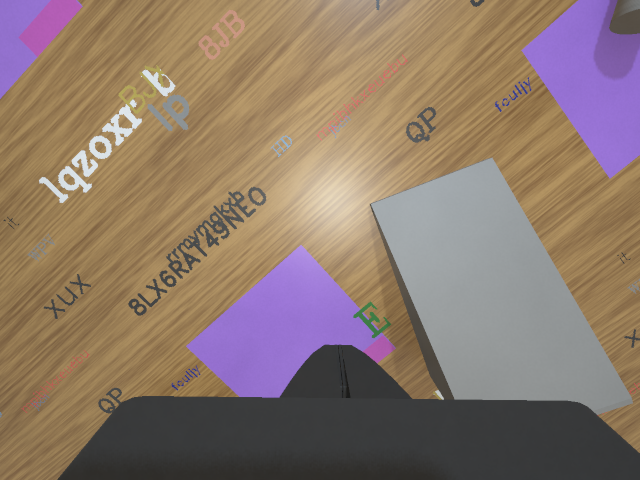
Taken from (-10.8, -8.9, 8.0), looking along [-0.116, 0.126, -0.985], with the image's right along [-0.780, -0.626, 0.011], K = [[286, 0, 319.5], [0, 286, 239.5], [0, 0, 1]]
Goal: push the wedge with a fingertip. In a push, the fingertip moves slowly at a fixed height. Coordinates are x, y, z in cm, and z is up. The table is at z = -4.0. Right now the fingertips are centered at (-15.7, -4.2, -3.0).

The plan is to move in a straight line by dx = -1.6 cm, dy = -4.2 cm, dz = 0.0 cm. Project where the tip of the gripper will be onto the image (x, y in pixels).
(434, 303)

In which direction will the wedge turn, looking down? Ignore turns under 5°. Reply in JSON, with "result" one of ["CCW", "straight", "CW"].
{"result": "CW"}
